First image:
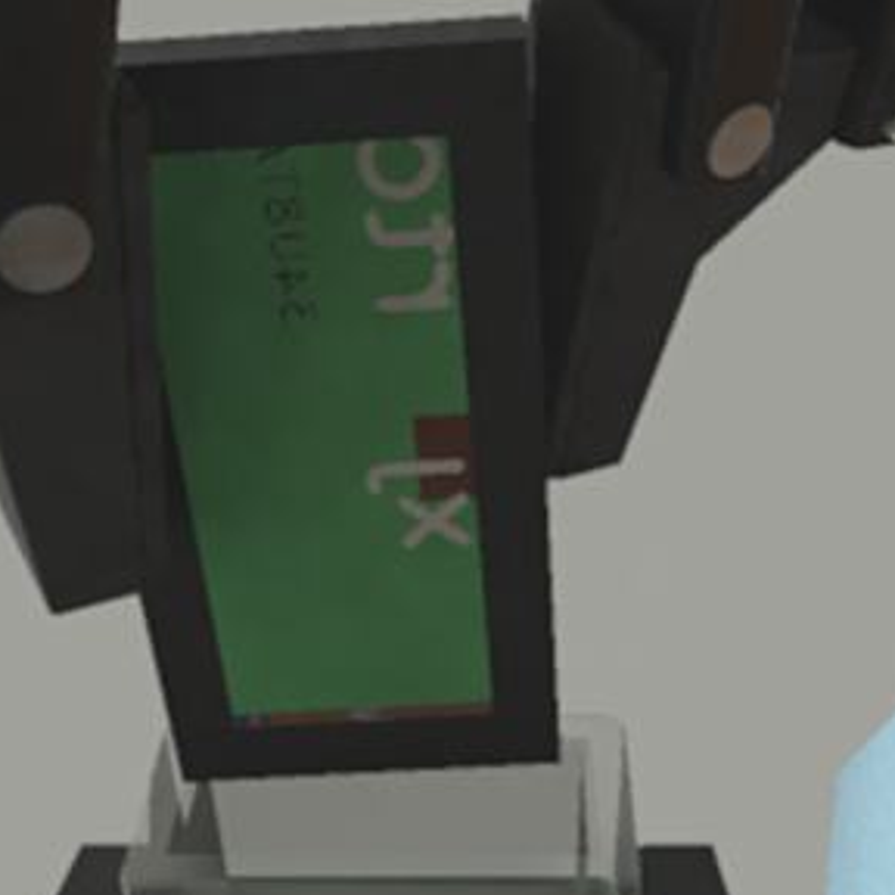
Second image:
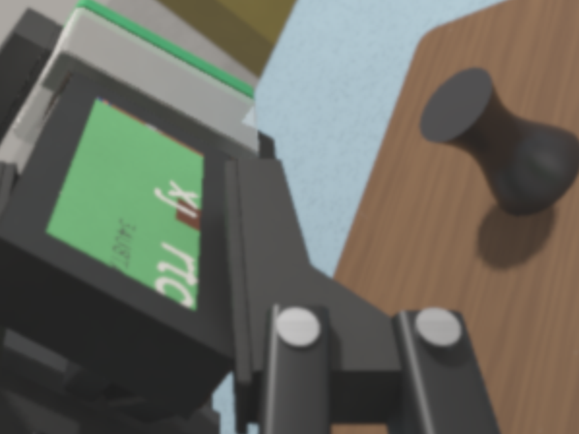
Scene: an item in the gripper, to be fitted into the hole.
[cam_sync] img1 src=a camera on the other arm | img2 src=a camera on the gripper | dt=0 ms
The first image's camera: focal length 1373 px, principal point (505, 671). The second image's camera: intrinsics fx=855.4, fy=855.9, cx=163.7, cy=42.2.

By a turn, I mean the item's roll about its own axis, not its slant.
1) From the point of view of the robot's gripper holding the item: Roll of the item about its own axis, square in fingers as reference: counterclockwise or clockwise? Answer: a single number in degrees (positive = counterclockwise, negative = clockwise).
-30.6

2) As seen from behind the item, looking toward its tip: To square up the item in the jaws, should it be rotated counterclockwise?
yes

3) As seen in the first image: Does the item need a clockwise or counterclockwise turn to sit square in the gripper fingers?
counterclockwise
